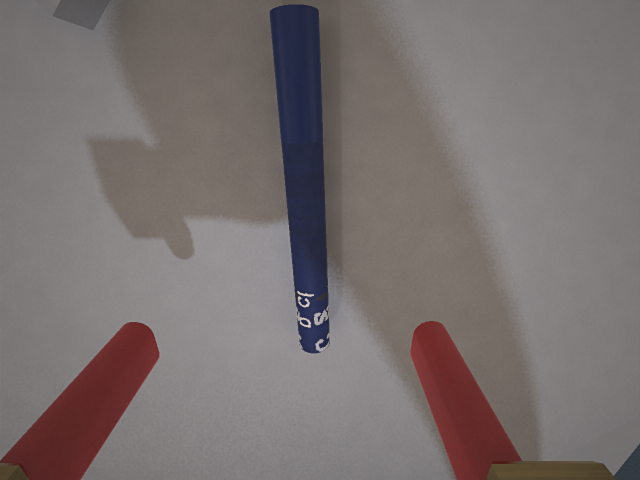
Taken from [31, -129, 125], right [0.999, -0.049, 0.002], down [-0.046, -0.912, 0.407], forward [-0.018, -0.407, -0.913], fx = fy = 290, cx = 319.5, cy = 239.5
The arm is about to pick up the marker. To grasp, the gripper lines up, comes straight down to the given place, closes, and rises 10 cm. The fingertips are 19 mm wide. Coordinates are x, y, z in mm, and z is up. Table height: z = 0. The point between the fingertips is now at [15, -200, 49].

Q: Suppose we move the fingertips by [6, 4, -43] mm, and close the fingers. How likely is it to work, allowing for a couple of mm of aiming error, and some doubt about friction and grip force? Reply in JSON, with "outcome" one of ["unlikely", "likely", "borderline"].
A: {"outcome": "likely"}
